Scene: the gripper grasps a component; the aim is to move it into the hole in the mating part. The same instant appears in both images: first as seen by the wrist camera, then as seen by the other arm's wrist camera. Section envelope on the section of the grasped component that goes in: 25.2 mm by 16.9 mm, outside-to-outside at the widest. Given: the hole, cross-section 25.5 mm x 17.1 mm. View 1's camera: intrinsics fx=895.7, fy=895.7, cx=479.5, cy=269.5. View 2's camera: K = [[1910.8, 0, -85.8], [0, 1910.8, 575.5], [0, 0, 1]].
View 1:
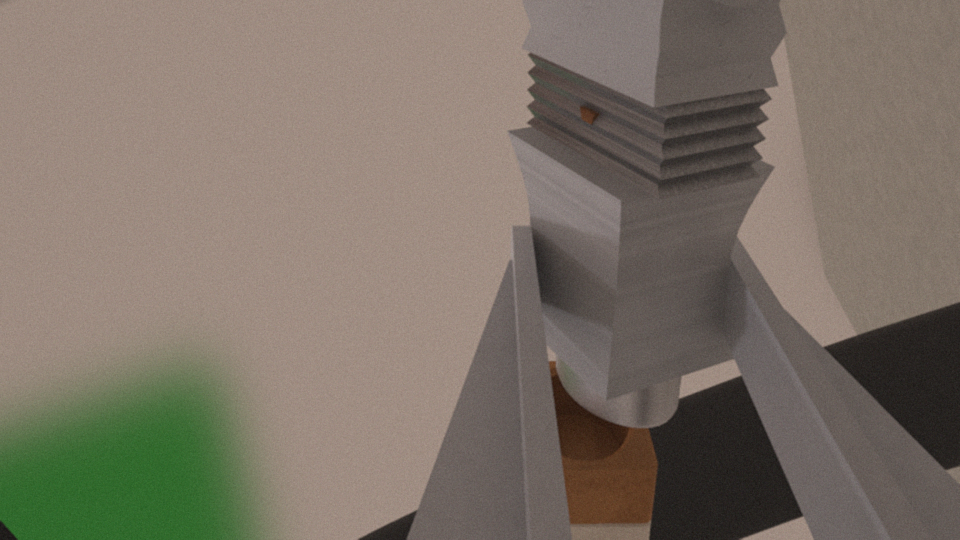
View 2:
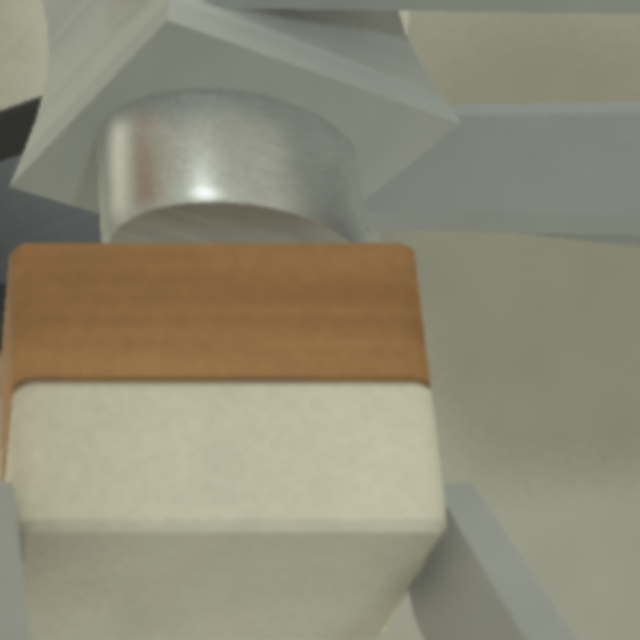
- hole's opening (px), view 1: [579, 409]
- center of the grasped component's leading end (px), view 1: [614, 385]
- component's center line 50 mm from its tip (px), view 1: [638, 89]
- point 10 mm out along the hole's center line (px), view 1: [582, 361]
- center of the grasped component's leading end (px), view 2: [238, 261]
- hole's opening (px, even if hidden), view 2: [194, 317]
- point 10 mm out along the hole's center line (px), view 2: [187, 213]
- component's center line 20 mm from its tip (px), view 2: [222, 70]
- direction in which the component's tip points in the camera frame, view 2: [0.00, 0.92, -0.39]
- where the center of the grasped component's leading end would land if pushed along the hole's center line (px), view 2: [244, 347]
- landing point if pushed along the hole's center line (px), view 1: [611, 426]
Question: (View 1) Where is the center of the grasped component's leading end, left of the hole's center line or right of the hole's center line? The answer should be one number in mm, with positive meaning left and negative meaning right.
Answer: -5.6
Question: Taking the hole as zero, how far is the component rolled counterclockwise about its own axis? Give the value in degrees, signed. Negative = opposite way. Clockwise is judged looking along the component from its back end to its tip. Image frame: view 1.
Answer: 27
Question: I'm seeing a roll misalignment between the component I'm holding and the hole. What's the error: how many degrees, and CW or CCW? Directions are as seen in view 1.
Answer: 27° CCW
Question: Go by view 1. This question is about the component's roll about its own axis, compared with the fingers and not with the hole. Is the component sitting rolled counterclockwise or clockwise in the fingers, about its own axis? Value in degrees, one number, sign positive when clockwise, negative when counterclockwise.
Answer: -27
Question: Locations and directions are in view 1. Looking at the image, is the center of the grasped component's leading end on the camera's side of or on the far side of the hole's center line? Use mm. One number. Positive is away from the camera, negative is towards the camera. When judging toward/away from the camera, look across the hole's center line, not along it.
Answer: -4.0
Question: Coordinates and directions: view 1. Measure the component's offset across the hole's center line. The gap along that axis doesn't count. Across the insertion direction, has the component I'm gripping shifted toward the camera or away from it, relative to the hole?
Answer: It has shifted toward the camera.
